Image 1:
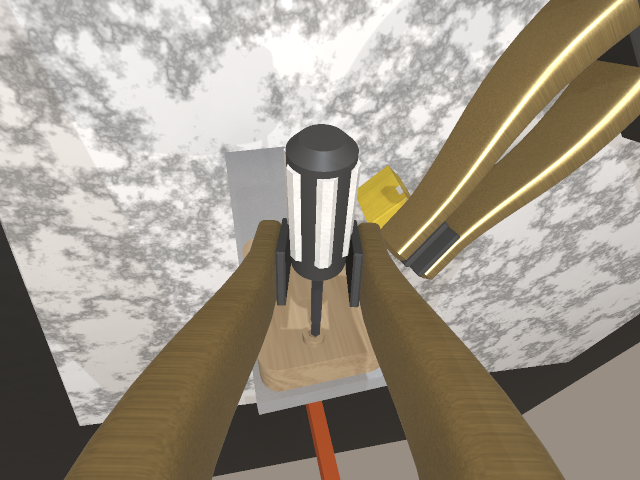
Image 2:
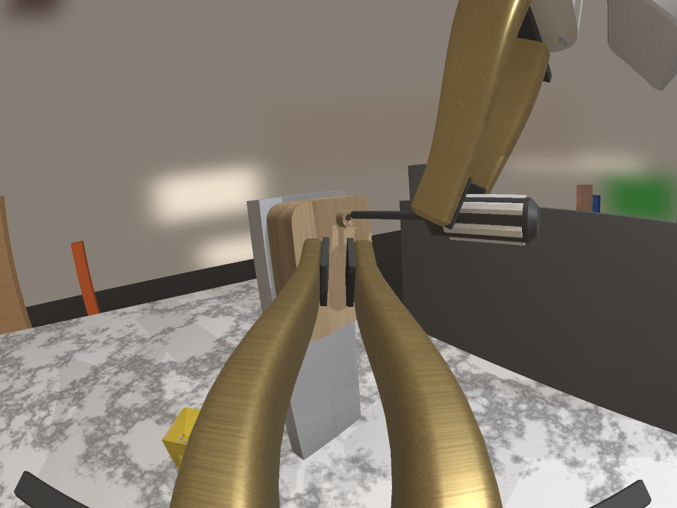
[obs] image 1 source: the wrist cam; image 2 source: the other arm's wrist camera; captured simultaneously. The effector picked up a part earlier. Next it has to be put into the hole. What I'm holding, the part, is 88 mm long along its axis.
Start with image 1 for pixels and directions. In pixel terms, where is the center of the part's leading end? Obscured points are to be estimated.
[315, 332]
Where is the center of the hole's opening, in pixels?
[313, 331]
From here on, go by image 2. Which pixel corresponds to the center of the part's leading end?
[352, 214]
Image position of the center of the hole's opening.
[348, 218]
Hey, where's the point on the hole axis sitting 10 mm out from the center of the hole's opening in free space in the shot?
[363, 218]
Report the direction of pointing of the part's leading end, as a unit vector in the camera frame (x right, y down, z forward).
[-0.73, -0.09, 0.68]
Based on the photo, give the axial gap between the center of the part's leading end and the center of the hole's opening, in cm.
0.3 cm
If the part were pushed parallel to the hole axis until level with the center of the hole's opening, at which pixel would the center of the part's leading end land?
[348, 214]
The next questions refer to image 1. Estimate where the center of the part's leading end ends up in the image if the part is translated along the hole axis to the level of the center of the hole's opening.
[315, 336]
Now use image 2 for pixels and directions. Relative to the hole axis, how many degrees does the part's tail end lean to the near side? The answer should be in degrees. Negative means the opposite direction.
-1.0
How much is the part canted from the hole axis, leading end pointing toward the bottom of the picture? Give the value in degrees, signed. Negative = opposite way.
+0.5
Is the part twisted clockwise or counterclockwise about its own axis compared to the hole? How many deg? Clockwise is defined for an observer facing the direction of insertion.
clockwise, 12.4°
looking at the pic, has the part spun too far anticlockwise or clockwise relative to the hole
clockwise
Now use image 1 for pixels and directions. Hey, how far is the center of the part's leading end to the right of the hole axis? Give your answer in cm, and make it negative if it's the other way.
+0.1
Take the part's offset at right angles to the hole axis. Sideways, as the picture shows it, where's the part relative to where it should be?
Too far right
